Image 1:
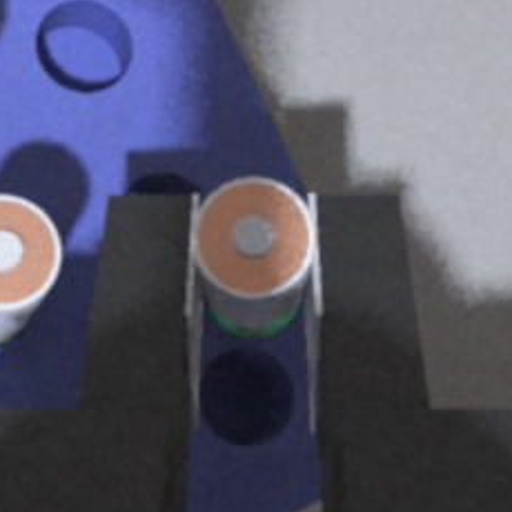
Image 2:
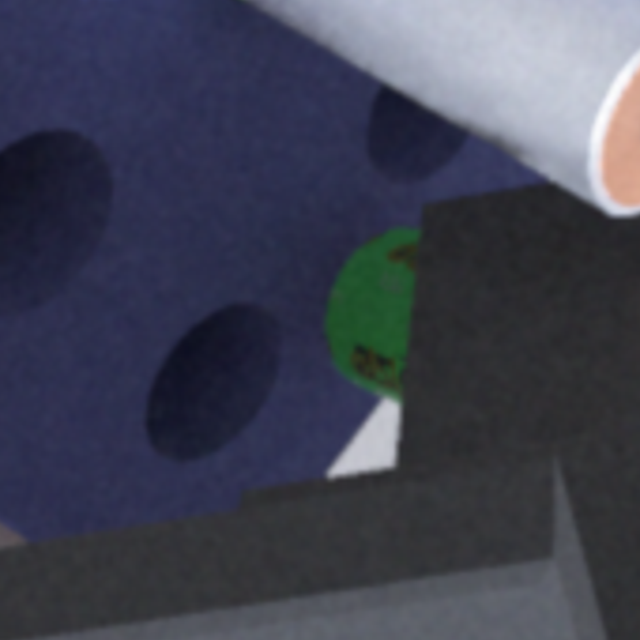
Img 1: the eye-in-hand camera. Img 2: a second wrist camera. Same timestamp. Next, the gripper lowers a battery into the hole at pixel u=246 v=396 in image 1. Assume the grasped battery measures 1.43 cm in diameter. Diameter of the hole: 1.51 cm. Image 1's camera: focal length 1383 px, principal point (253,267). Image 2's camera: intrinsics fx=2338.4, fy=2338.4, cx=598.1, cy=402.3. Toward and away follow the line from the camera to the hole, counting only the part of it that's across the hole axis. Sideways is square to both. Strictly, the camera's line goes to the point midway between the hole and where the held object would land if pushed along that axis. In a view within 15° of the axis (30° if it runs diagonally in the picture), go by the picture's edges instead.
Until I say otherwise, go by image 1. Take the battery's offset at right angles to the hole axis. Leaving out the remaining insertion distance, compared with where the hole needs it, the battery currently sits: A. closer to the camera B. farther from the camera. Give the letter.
B
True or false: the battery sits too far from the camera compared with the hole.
True
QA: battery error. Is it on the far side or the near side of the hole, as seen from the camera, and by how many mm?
Far side, 6.9 mm
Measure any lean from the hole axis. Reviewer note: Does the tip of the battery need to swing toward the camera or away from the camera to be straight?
The tip needs to swing 14° toward the camera.
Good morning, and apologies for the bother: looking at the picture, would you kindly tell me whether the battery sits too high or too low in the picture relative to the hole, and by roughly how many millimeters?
Too high, by 14.1 mm
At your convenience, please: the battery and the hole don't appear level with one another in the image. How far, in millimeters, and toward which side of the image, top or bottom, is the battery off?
Toward the top, 14.1 mm
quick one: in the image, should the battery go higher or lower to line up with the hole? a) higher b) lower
b
